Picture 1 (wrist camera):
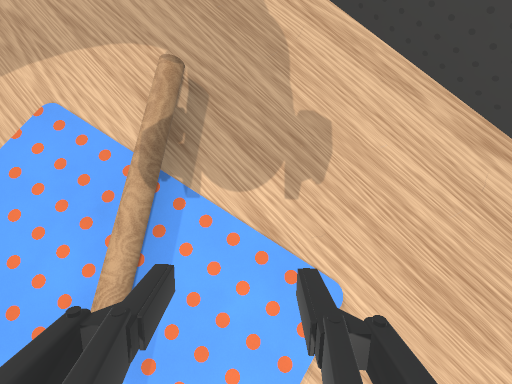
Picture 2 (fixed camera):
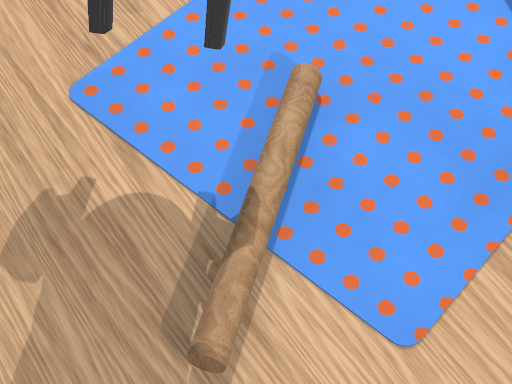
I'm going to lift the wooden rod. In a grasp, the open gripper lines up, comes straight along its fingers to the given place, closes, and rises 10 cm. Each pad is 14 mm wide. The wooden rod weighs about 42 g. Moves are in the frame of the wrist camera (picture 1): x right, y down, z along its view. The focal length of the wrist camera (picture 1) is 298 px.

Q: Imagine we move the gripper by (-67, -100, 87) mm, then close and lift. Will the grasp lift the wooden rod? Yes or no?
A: Yes

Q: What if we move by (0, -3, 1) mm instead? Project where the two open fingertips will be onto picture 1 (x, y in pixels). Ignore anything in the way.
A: (175, 269) and (296, 273)

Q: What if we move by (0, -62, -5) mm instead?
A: (172, 146) and (297, 149)

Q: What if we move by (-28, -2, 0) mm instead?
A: (117, 273) and (238, 277)

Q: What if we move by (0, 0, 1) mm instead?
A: (175, 277) and (296, 280)
